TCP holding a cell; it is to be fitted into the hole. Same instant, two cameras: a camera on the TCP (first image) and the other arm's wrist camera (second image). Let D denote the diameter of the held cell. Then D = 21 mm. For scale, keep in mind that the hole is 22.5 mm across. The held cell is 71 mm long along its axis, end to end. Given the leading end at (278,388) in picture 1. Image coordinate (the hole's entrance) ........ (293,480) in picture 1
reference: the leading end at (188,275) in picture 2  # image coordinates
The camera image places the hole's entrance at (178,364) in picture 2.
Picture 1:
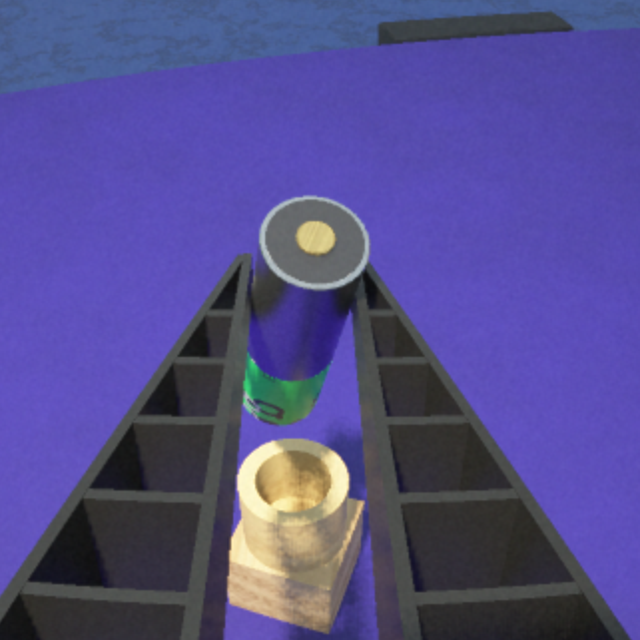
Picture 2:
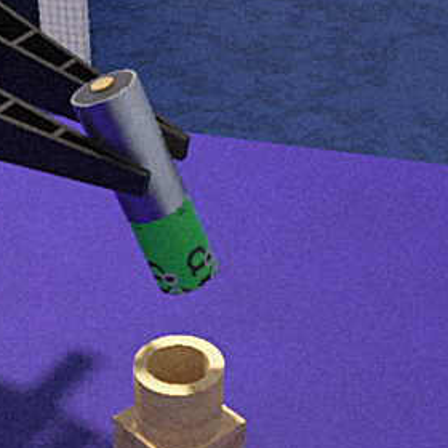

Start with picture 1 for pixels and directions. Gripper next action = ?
Tilt the cell's upper end 7° to the left and 20° away from the viewer, pivoting on its leading end. Move the cell 2.8 mm to the right and 2.3 mm toward the viewer. Then push it straight in.
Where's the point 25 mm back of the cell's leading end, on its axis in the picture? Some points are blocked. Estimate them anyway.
(289,346)
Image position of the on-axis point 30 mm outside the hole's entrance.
(290,412)
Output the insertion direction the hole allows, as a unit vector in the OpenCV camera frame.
[0.01, 0.80, 0.59]
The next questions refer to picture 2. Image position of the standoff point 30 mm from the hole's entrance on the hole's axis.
(178,295)
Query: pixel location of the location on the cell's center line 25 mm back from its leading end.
(160,213)
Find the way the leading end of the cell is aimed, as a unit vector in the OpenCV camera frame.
[0.34, 0.75, 0.56]
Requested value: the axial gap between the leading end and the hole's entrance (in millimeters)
37.1
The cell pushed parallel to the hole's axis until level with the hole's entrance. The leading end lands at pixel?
(187,361)
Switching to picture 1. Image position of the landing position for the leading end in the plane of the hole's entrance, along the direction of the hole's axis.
(283,474)
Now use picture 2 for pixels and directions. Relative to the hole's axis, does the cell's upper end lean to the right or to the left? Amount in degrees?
21° left
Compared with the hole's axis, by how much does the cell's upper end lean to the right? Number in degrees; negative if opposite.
-21
